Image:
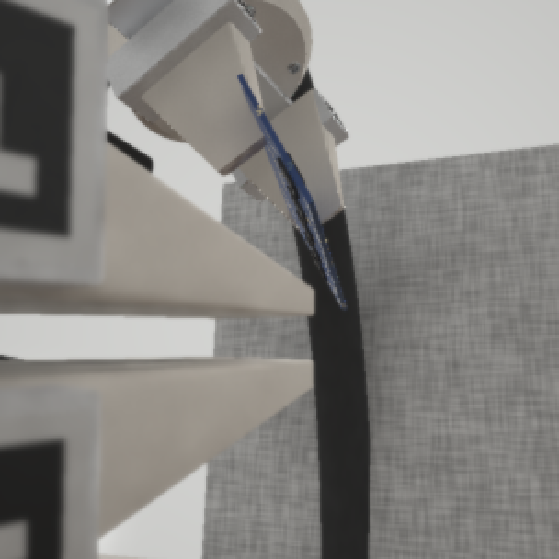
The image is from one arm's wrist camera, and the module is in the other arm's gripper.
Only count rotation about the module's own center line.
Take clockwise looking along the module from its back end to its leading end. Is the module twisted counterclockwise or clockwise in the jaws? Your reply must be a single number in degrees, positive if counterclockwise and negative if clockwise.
+17.8

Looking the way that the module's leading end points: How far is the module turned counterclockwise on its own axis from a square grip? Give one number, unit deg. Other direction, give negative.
+17.8

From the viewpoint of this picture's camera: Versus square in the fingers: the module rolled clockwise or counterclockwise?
clockwise
